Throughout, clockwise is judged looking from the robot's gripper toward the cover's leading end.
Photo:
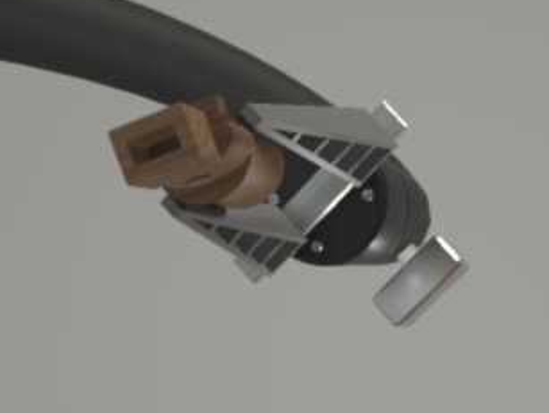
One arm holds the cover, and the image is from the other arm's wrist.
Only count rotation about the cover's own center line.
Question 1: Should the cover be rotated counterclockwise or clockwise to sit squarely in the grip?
clockwise
